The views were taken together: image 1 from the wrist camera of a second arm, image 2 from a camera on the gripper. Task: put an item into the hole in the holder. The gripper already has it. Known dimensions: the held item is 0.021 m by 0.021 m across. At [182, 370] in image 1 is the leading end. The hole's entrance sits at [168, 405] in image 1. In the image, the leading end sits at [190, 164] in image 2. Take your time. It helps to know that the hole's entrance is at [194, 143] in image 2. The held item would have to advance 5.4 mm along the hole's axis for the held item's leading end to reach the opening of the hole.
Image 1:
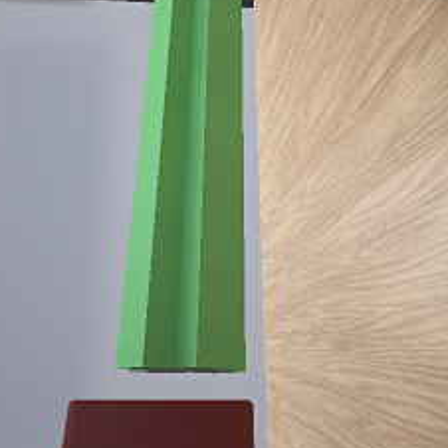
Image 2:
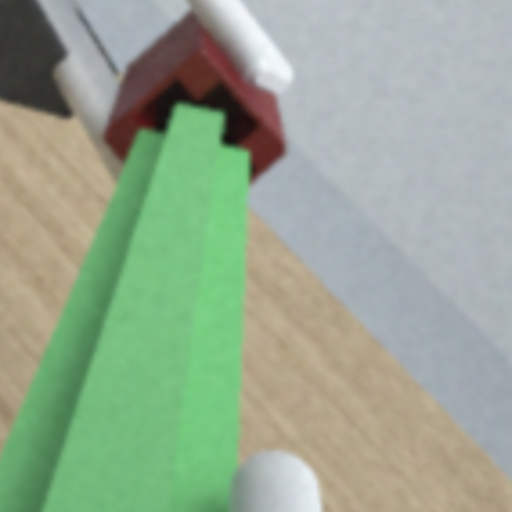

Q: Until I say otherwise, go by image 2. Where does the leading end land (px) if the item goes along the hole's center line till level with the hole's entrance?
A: [191, 153]

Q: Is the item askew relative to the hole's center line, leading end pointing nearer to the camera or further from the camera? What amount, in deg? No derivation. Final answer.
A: 2° further

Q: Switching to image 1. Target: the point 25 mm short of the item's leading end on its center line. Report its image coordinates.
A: [188, 228]

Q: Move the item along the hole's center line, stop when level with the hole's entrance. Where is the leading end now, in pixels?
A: [180, 406]

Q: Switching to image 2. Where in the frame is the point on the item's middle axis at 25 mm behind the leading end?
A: [178, 217]

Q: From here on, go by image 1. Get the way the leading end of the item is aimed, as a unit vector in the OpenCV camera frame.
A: [-0.01, 0.86, -0.50]

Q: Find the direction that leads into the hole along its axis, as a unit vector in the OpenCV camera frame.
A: [0.00, 0.83, -0.56]

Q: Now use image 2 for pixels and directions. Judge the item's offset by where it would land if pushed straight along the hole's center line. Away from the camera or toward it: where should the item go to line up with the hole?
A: Toward it

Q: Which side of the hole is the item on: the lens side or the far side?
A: the far side

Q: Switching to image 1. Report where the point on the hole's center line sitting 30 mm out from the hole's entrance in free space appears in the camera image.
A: [178, 231]

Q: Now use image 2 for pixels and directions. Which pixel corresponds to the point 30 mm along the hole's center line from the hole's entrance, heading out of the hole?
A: [190, 211]
